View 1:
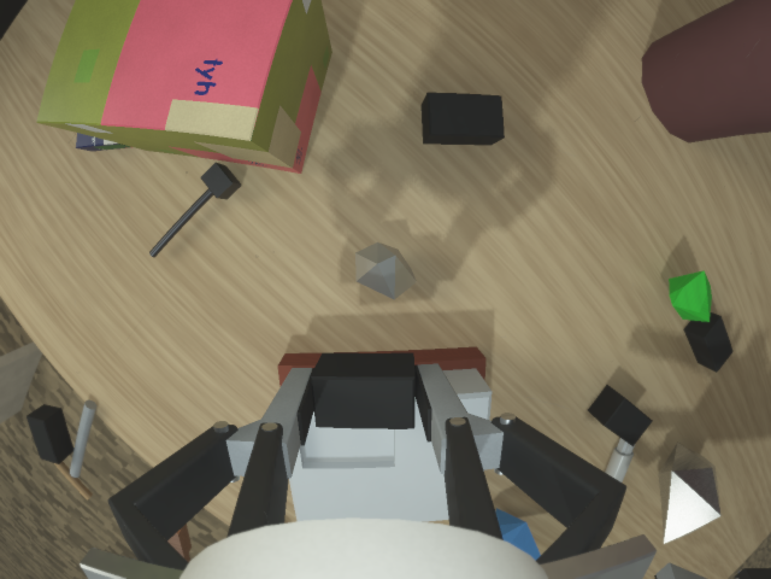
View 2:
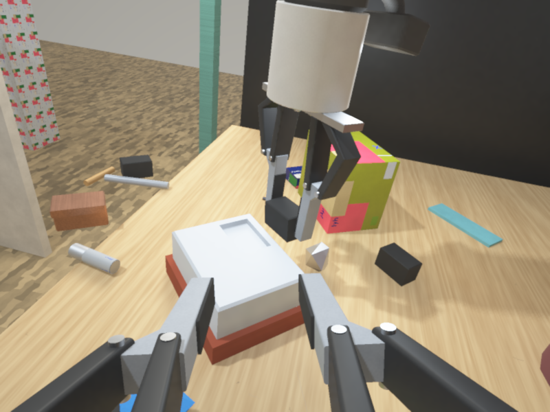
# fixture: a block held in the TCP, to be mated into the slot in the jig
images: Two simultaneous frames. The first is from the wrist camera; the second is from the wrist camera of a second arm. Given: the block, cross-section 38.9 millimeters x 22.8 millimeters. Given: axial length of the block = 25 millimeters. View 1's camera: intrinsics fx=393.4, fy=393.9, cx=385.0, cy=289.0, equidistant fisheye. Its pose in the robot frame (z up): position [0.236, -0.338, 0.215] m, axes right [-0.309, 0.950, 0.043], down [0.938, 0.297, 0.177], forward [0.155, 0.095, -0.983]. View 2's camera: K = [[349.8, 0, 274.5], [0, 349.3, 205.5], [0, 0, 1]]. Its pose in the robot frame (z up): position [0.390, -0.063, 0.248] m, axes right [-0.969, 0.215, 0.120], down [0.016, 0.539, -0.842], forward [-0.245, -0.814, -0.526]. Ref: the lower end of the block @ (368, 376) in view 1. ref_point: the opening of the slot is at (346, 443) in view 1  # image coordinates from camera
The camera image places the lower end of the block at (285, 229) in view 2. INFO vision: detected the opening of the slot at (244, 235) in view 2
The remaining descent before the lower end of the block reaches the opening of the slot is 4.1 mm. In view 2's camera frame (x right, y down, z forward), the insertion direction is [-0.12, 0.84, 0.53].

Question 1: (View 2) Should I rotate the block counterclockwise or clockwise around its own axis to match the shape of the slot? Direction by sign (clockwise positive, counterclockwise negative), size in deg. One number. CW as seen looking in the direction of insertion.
0

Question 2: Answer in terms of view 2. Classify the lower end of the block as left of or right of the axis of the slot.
right

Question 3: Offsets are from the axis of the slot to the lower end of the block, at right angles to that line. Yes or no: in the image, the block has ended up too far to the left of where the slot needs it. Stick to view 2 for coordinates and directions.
No

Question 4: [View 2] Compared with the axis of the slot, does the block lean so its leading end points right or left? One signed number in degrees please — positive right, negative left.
5

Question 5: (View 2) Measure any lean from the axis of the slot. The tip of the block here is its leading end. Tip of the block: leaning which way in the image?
Right

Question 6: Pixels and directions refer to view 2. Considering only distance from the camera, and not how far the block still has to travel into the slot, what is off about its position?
It is too far from the camera

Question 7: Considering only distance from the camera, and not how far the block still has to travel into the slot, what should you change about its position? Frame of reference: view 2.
Move it closer to the camera

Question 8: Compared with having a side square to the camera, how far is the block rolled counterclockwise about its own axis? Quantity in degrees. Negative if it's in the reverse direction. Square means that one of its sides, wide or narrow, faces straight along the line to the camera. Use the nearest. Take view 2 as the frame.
35
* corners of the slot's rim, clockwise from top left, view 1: (295, 417), (394, 415), (394, 466), (302, 468)
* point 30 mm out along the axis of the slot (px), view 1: (343, 481)
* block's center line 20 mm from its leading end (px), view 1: (364, 398)
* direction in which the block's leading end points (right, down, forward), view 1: [0.05, -0.23, 0.97]
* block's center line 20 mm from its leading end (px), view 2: (286, 211)
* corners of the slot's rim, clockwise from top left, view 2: (219, 225), (247, 218), (271, 245), (241, 254)
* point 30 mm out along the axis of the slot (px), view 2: (246, 207)
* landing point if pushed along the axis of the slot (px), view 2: (284, 233)
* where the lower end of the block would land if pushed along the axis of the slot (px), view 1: (368, 372)
